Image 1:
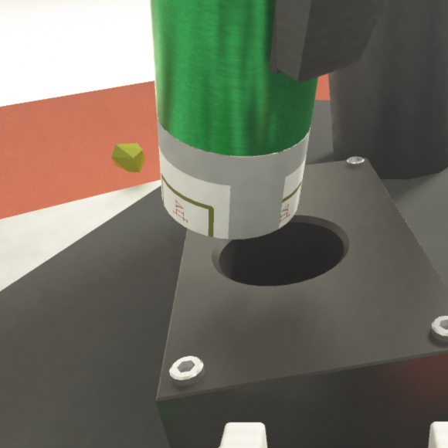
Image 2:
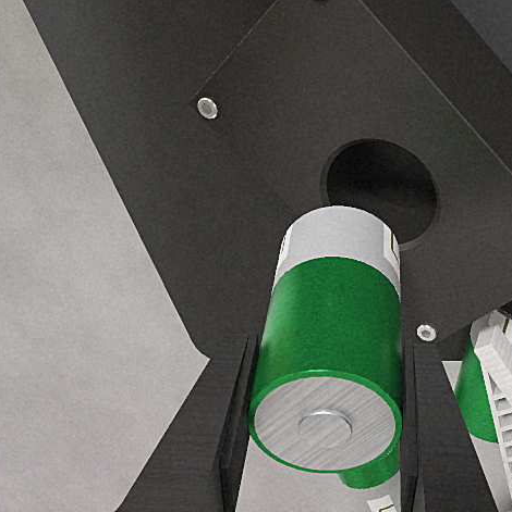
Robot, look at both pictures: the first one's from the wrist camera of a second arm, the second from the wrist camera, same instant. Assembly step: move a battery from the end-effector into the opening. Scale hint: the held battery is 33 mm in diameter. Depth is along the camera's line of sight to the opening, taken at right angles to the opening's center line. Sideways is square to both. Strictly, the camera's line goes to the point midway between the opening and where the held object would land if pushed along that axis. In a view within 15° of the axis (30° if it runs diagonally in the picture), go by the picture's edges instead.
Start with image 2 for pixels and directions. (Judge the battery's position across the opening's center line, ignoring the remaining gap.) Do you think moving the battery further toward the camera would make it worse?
No

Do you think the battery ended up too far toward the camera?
No

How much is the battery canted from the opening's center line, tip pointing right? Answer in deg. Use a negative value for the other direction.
-17

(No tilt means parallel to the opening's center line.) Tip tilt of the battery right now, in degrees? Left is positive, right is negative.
+17°

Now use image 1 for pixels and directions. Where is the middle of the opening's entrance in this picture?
(281, 246)

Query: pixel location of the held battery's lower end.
(232, 194)

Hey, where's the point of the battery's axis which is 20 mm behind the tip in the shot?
(235, 124)

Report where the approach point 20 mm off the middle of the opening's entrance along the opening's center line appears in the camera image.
(272, 178)

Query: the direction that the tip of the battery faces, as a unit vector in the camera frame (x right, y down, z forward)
[-0.17, 0.74, 0.65]

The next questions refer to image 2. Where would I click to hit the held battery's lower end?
(340, 254)

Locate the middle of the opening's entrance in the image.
(378, 197)

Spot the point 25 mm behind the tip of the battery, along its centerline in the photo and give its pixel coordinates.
(335, 313)

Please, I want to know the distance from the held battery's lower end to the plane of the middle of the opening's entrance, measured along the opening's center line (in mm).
18.4

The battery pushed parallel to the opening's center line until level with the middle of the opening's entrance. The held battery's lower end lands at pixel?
(362, 222)

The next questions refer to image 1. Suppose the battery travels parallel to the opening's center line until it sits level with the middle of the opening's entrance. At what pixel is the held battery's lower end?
(243, 257)
